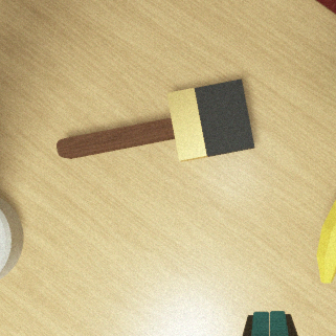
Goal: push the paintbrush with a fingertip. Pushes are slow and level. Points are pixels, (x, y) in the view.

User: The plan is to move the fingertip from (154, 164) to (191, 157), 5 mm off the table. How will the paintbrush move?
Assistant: It slides, and turns counterclockwise by about 10° (seen from above).
